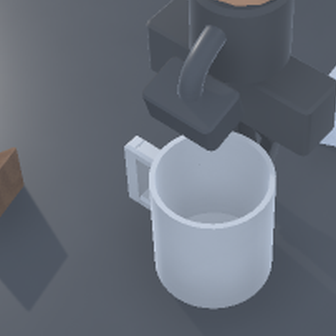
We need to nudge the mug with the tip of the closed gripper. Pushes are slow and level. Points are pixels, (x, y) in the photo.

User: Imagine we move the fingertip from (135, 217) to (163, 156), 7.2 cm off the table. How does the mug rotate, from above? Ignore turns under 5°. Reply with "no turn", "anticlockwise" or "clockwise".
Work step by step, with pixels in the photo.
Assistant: In the photo, it goes mostly up.
The center of mass is at (205, 220). Projected to the push's height, it's at (204, 186).
The push's line passes left of the center of mass.
Pushing up, left of the center of mass, turns it clockwise.
Answer: clockwise
